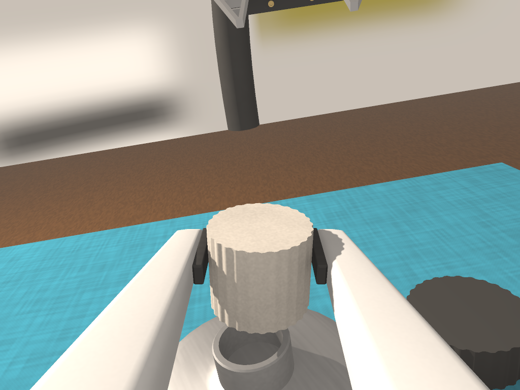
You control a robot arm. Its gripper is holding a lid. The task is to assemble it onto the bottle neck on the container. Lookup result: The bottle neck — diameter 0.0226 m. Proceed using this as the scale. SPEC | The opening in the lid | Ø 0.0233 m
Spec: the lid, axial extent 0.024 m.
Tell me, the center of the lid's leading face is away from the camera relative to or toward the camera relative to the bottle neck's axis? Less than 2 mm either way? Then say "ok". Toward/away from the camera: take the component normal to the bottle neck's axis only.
Away

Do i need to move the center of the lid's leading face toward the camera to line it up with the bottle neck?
Yes

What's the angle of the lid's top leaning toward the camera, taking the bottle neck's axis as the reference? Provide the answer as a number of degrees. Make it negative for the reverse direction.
1

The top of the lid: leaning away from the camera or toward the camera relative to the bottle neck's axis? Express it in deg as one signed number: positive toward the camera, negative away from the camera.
1

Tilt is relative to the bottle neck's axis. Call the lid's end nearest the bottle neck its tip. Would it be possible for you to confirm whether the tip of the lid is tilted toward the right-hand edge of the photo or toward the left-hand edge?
It is tilted toward the left-hand edge.

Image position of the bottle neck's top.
(250, 339)

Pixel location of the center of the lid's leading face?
(259, 298)

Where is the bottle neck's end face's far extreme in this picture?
(246, 314)

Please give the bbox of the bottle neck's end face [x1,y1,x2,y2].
[213, 313, 288, 369]

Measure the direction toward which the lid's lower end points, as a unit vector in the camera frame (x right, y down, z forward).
[0.00, 0.92, 0.39]

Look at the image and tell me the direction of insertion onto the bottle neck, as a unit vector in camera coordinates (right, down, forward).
[0.14, 0.91, 0.38]

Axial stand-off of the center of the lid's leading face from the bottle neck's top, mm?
10.2 mm

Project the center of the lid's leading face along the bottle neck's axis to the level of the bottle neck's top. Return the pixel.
(264, 326)

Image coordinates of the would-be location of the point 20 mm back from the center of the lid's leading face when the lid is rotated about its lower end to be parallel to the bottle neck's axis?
(249, 237)
